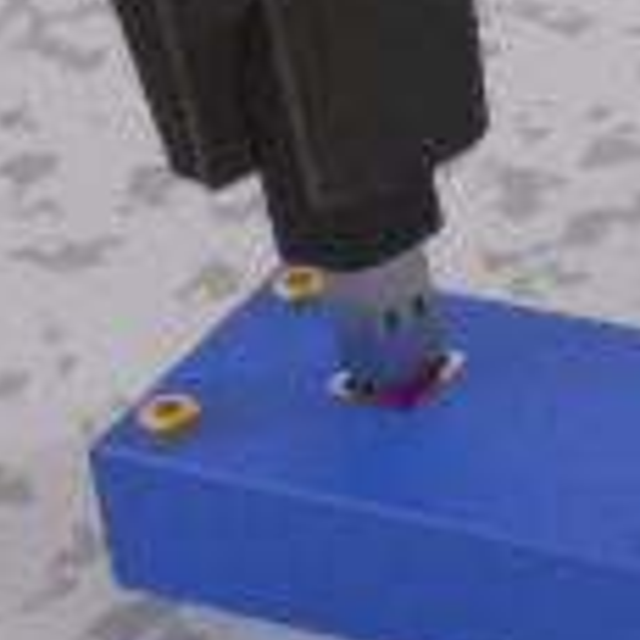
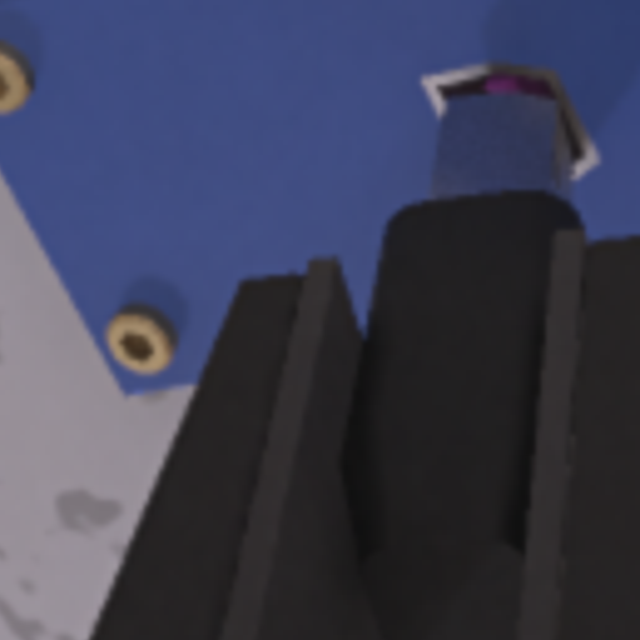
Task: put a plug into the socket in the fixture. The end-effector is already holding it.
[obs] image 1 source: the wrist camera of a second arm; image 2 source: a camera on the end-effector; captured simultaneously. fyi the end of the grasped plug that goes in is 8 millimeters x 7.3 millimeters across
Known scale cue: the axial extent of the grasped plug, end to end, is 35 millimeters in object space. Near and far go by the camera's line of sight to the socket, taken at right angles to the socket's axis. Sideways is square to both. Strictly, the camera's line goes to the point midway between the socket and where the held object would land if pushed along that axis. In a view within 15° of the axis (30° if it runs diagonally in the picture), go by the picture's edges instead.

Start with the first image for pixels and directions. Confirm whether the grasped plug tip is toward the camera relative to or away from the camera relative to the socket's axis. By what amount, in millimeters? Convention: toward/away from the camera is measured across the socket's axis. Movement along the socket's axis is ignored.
0.1 mm away
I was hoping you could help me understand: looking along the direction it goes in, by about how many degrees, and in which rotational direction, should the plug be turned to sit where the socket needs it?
14° counterclockwise
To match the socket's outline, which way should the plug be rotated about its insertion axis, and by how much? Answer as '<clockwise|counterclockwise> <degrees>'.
counterclockwise 14
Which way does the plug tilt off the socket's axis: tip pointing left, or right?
Right
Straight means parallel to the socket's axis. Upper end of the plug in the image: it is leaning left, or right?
left
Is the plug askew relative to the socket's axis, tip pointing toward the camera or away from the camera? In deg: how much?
12° toward
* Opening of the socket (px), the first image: (393, 376)
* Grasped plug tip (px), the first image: (391, 366)
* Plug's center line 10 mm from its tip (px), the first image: (367, 265)
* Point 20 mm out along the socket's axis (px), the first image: (366, 187)
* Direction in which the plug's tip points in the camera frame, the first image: [0.17, 0.92, 0.36]
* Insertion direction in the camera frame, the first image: [0.05, 0.84, 0.53]
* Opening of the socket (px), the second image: (514, 129)
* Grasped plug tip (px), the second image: (512, 139)
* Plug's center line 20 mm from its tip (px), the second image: (483, 373)
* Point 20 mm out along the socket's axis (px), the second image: (414, 340)
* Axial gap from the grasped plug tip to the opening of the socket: 1.0 mm
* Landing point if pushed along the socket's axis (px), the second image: (517, 129)
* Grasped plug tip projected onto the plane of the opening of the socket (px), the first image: (392, 375)
